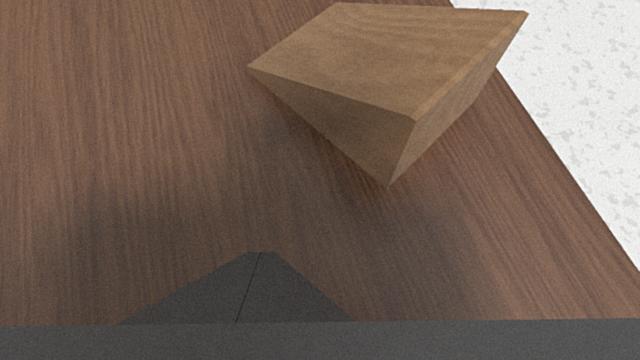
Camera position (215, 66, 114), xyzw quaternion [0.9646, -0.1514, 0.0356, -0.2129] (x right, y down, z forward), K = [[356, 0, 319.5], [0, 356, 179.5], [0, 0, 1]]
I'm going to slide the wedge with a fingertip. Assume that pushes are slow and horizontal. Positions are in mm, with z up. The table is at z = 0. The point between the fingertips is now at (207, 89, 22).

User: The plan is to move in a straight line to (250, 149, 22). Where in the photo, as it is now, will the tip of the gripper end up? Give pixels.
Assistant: (339, 55)

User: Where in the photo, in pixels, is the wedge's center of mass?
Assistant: (384, 77)

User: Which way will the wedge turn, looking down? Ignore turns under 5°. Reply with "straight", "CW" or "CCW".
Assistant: CW
